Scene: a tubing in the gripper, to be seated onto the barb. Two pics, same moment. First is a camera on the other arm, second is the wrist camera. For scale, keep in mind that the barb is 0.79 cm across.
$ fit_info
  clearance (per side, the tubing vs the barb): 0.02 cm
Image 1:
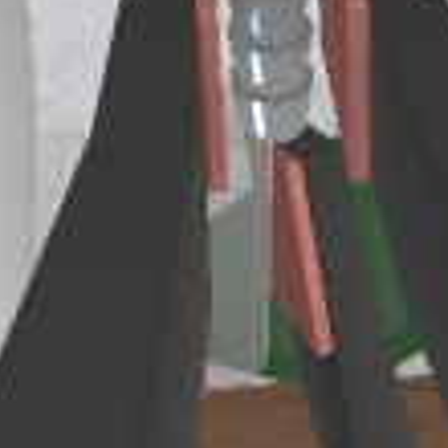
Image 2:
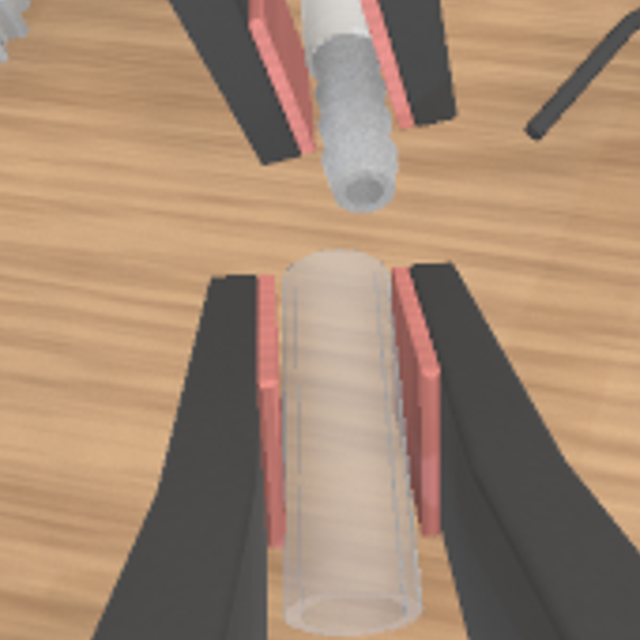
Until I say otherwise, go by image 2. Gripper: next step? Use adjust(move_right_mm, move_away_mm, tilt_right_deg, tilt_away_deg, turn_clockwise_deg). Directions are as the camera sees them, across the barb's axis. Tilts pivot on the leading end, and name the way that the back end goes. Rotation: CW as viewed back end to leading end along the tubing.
adjust(3.8, -7.4, 2, -3, 0)
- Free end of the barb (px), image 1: (273, 120)
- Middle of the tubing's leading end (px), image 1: (219, 118)
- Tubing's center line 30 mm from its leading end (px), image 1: (219, 336)
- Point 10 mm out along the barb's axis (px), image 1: (277, 206)
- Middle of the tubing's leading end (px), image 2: (335, 279)
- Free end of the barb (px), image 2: (364, 192)
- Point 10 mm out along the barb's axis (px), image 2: (375, 272)
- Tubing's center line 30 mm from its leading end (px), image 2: (352, 597)
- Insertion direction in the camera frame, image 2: [-0.07, -0.67, 0.74]
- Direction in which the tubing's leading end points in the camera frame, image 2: [-0.04, -0.71, 0.70]
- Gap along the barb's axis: 4.6 mm
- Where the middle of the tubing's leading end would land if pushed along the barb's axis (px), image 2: (332, 244)
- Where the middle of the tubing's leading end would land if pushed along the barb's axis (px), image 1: (217, 79)

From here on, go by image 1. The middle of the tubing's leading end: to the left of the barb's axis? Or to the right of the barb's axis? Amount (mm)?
Left, 5.2 mm

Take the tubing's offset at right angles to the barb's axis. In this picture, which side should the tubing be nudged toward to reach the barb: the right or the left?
It should be nudged toward the right.
